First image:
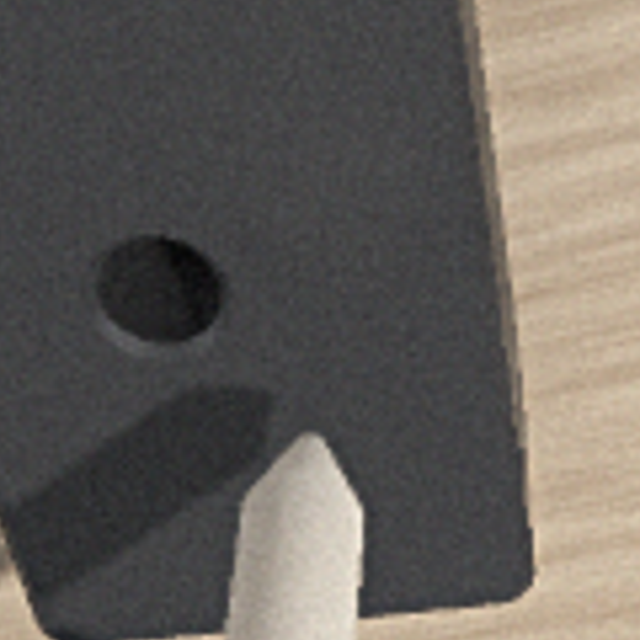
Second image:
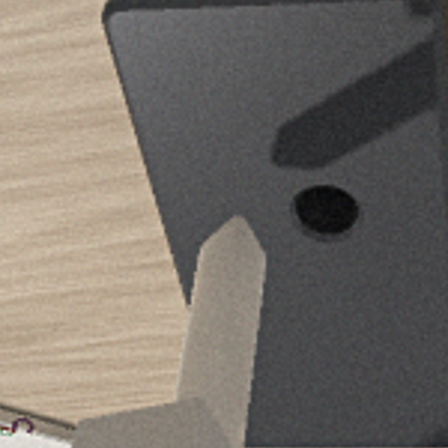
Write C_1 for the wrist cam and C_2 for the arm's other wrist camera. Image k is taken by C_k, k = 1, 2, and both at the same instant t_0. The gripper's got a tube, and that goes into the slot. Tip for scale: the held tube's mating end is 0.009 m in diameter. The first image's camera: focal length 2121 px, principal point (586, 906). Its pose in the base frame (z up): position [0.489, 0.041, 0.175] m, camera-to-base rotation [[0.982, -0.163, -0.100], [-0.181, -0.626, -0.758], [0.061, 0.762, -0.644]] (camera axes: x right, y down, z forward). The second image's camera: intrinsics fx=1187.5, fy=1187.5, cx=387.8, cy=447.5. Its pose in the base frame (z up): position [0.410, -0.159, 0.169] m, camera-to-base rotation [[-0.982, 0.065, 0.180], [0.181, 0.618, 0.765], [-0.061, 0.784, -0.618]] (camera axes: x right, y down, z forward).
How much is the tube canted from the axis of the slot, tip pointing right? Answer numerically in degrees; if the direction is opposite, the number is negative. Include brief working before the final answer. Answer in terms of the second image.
Tip at (238, 222)
30 mm back along its center line: (215, 372)
If it were straight, that would be at (204, 383)
The difference has a component of 9.2 px right
At about 8.2 px/mm, that's 9.2 / 8.2 = 1.1 mm
Its rear end leans asin(1.1 / 30) = 2° that way, so its tip points left
So: -2
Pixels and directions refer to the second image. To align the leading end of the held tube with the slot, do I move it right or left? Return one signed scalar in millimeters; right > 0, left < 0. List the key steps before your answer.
Tip at (238, 222), slot at (326, 214)
Gap along the axis ≈ 10.1 mm
Pushed straight in, it lands at (248, 176)
Its miss has a component of 83.9 px left
Scale that way ≈ 6.86 px/mm
Offset = 83.9 / 6.86 = 12.2 mm
So: 12.2
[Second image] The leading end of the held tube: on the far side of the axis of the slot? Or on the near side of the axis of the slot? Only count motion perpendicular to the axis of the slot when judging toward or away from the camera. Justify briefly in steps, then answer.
The second image: tip at (238, 222), slot at (326, 214)
The first image: tip at (310, 445), slot at (158, 298)
Let g be the gap along the axis, d the offset away from the second image's camera, and s the offset to the right in the second image
s ≈ -12.2 mm
In the second image it looks 2.9 mm out along the axis: 0.66 g + 0.75 d + 0.04 s = 2.9
In the first image it looks 8.7 mm out along the axis: 0.56 g - 0.82 d + 0.04 s = 8.7
Solving: g = 10.1 mm, d = -4.3 mm
So: near side
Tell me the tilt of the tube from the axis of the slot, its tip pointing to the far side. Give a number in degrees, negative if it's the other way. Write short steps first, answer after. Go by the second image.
If it were straight, the tube would be seen about 42° from end-on
It's seen about 38° from end-on
Its rear end leans 42 - 38 = 4° to the near side, so its tip points to the far side
So: 4
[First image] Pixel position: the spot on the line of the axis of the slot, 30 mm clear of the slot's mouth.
(127, 555)
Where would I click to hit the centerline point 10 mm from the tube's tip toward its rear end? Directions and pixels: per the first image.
(300, 537)
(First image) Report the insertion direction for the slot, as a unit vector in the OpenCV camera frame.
[-0.06, -0.76, 0.64]
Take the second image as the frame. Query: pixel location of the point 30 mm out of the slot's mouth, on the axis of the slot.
(305, 363)
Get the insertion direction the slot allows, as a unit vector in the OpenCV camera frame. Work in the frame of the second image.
[0.06, -0.78, 0.62]
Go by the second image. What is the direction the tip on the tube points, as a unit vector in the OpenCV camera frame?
[0.01, -0.74, 0.67]
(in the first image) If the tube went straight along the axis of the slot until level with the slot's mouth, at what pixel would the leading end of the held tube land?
(313, 365)
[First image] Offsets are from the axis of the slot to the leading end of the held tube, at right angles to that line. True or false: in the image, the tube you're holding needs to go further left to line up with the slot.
True
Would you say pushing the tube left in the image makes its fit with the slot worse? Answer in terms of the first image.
No
